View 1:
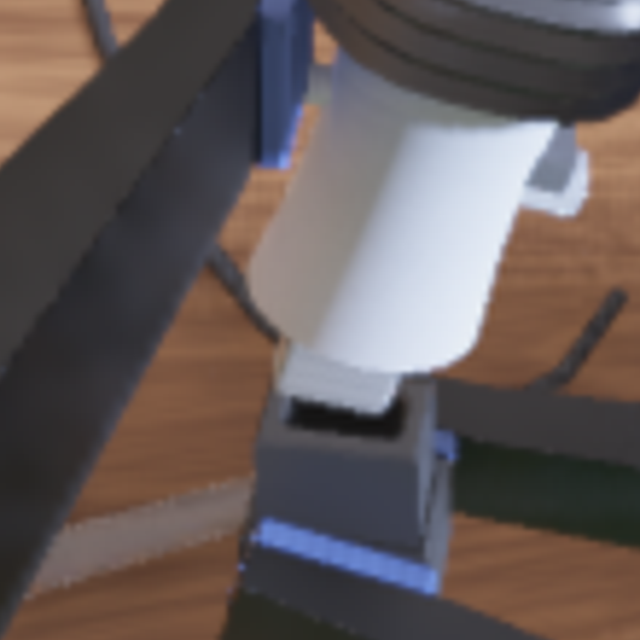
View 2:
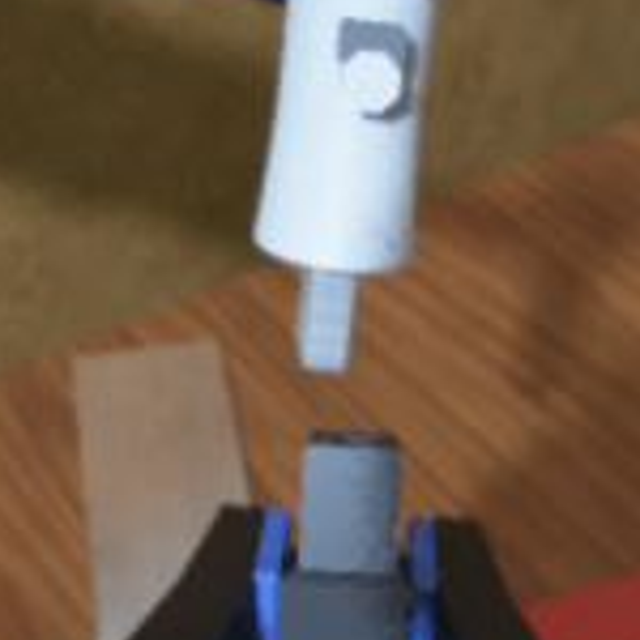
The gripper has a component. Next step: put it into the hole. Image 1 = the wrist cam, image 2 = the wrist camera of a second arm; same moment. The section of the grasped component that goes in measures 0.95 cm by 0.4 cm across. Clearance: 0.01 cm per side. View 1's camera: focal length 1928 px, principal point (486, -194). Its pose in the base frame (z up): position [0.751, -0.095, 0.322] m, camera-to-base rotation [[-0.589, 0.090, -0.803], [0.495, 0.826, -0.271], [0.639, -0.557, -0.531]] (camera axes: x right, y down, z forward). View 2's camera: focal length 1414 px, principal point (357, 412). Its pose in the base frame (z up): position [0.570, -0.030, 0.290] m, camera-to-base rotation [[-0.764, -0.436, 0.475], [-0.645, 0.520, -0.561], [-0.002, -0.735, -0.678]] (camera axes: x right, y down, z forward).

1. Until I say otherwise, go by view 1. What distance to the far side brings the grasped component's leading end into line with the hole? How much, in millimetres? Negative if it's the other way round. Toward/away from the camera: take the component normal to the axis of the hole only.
+3.4

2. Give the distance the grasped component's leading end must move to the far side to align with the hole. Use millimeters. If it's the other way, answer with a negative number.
+3.4

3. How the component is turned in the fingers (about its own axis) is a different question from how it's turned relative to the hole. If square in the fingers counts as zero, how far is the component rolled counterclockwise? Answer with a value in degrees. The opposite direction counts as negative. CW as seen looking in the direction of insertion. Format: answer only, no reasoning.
+3

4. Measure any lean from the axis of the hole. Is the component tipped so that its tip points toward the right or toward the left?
Its tip points toward the left.

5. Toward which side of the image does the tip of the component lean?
Left

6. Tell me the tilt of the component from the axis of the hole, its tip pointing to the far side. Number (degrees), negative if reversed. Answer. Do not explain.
0

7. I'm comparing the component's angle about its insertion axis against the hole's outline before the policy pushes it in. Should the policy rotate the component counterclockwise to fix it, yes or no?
No.

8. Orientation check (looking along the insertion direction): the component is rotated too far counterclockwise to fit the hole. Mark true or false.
True
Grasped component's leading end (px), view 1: (328, 383)
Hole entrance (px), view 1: (345, 409)
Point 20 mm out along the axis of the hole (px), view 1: (342, 243)
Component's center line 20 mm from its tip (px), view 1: (397, 210)
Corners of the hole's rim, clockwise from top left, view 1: (294, 381), (406, 395), (398, 437), (283, 422)
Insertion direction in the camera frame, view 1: [-0.03, 0.83, 0.56]
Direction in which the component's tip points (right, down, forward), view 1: [-0.30, 0.81, 0.51]
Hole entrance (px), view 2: (354, 437)
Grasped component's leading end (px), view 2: (320, 353)
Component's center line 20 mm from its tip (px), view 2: (346, 138)
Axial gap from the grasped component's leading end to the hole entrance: 7.5 mm
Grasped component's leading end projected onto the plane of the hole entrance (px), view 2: (315, 434)
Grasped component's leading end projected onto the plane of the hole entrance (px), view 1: (330, 443)
